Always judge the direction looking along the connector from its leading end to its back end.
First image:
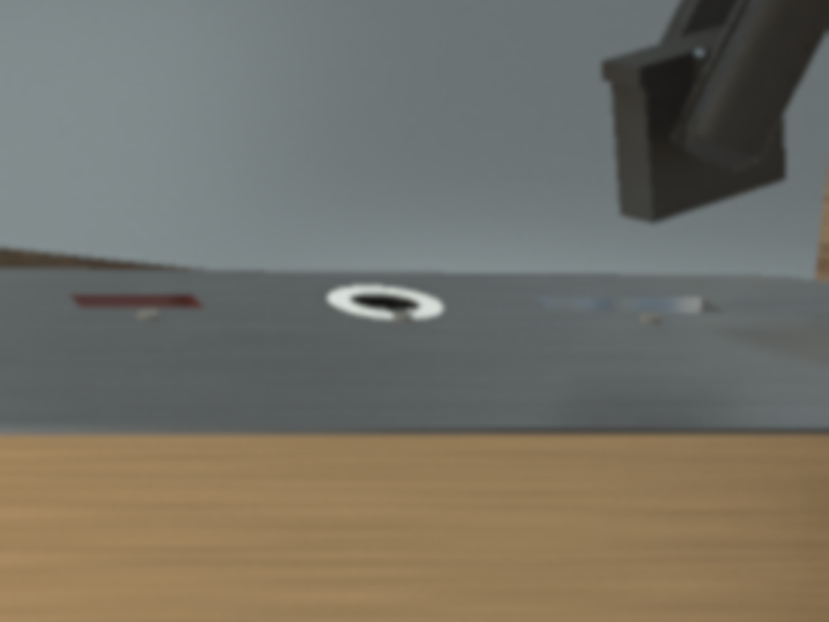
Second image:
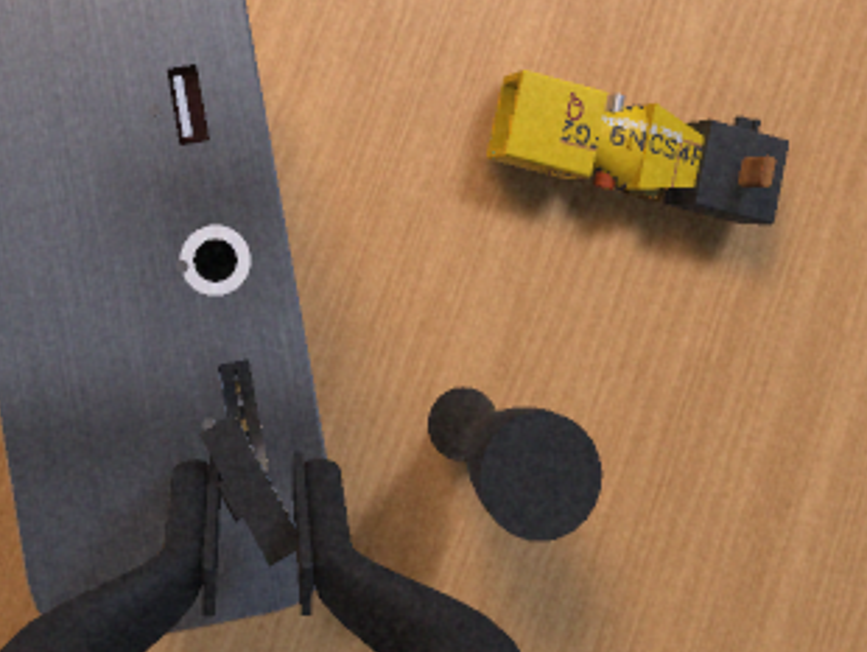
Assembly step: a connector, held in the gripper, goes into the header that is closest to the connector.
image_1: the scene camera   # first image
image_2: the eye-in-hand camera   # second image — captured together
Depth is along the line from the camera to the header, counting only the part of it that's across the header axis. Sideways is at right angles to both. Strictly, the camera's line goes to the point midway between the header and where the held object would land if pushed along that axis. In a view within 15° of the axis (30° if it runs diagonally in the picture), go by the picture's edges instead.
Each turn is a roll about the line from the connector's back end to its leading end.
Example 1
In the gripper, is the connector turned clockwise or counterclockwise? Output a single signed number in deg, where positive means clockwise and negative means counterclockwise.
29
